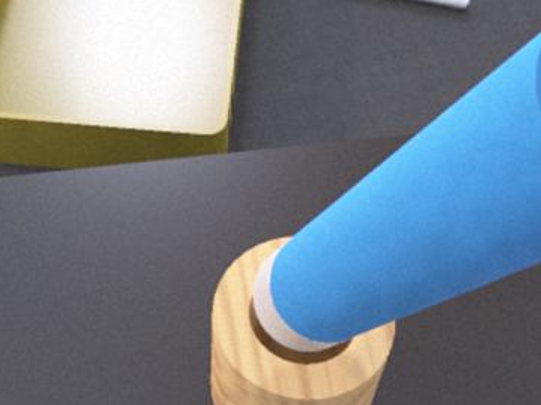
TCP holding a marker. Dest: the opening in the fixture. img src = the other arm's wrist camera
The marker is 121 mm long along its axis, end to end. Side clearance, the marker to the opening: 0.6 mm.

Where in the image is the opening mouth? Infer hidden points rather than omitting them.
(303, 314)
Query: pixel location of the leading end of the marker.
(304, 298)
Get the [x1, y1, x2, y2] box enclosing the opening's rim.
[248, 266, 358, 364]
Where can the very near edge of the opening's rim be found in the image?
(294, 363)
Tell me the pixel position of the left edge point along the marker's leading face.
(258, 286)
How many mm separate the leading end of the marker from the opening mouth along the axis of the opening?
8 mm
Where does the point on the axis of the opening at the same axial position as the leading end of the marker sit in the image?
(307, 292)
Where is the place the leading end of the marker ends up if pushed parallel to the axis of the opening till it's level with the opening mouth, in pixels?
(300, 319)
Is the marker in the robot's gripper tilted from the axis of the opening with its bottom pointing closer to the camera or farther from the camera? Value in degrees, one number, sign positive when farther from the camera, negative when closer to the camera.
15
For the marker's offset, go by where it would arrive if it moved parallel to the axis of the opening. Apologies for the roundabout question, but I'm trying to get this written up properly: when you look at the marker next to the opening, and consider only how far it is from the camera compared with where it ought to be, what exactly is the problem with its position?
It's too close to the camera
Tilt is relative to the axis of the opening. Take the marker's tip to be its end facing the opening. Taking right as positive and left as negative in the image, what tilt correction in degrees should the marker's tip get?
15°
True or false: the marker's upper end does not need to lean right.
true
